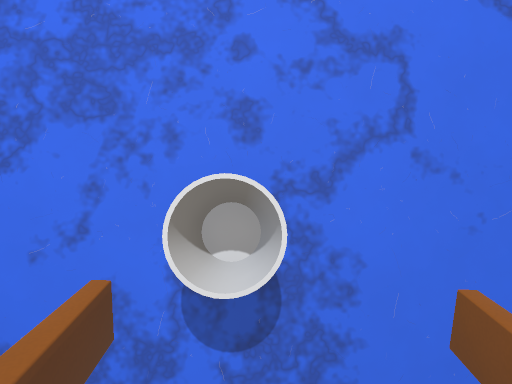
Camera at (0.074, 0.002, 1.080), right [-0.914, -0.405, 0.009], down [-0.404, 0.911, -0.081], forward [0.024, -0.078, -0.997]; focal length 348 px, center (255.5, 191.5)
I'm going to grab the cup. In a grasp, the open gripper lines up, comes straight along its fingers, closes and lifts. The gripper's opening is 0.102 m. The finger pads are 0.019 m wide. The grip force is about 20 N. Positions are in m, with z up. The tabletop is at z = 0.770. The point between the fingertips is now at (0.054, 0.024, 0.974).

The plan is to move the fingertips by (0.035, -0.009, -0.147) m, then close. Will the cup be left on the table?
No

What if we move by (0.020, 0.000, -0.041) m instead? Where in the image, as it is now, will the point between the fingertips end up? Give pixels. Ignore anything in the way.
(231, 268)

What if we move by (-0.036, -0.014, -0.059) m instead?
(354, 283)

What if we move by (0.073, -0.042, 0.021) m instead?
(92, 64)

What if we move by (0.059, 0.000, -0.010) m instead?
(118, 234)

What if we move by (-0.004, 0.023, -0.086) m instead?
(258, 315)
